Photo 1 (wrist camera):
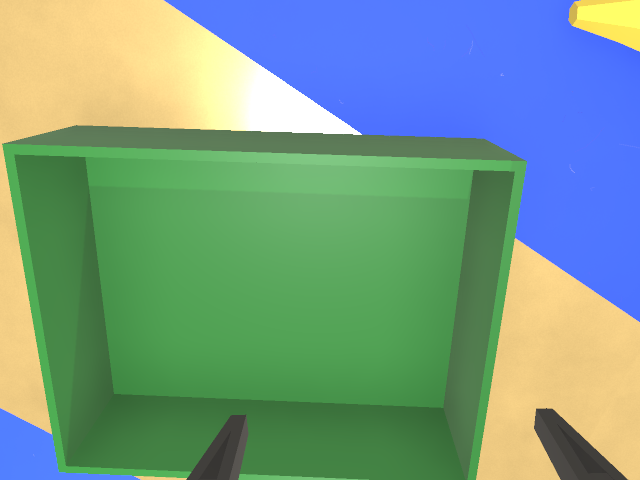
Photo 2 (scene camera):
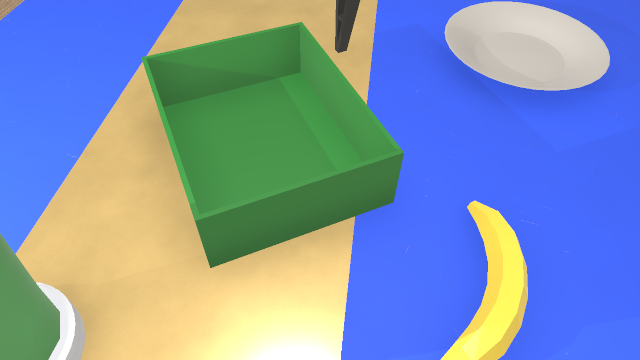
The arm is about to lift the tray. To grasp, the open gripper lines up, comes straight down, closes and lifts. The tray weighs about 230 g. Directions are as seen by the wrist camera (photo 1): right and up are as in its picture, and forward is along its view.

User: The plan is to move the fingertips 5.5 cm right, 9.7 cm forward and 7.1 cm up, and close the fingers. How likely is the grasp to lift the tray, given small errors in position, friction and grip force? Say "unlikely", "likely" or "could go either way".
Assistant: likely

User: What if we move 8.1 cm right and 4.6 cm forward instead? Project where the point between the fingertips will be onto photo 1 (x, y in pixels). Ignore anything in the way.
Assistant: (610, 373)

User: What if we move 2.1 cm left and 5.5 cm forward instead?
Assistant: (310, 367)

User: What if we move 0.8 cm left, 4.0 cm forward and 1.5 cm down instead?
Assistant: (348, 425)
